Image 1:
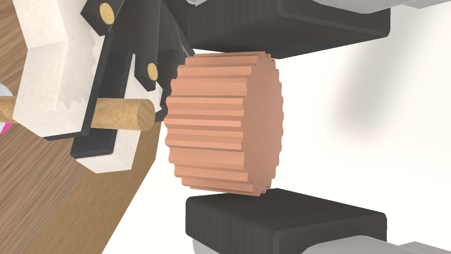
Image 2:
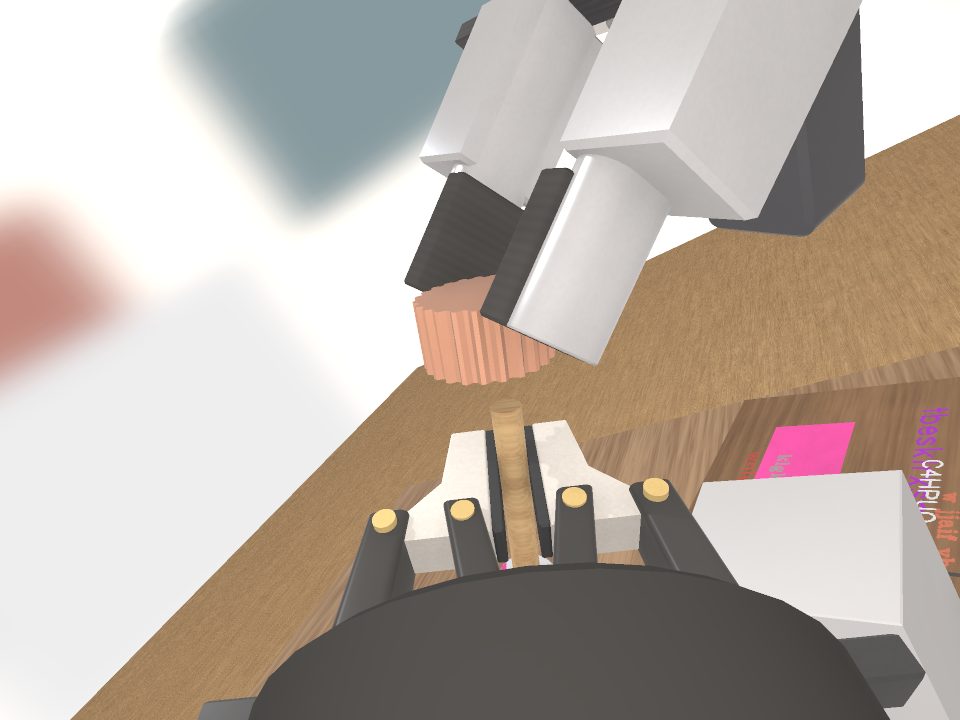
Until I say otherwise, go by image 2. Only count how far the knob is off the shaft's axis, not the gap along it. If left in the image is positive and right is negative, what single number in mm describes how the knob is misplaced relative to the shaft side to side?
+2 mm

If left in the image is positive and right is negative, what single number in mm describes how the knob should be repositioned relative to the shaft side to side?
-2 mm
